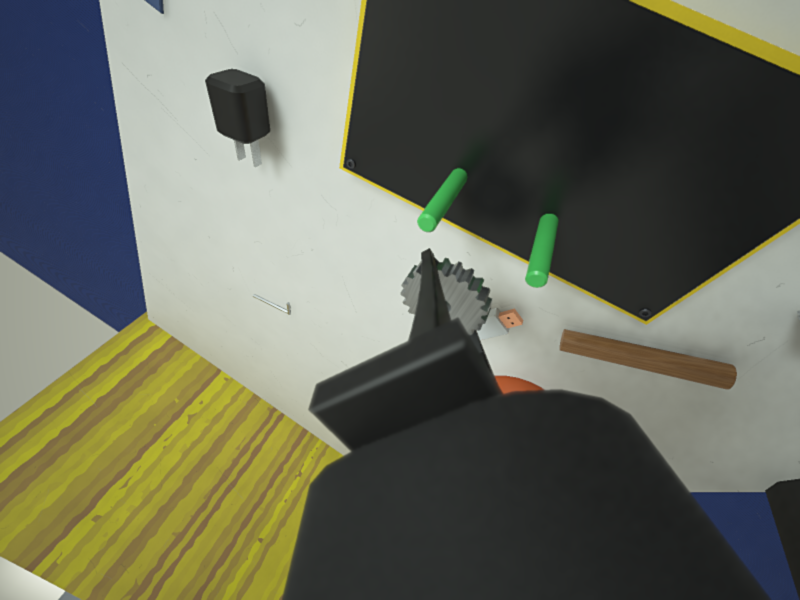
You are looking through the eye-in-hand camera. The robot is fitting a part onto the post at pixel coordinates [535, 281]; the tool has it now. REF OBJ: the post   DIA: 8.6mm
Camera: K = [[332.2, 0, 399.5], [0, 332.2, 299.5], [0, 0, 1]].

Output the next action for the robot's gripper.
Tilt the part's tail end 2° toward the camera, pivoting on its leading end. Move the part 33.0 mm right and 21.1 mm toward the camera. Then slide it straight on.
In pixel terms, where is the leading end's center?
(448, 292)
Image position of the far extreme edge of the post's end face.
(533, 286)
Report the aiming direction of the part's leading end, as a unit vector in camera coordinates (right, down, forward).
[0.42, -0.67, 0.61]
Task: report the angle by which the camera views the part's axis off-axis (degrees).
47
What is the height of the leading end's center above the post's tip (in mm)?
1.2
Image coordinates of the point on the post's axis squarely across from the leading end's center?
(535, 282)
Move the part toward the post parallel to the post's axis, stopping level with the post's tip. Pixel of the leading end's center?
(448, 291)
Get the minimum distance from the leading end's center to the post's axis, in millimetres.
39.2
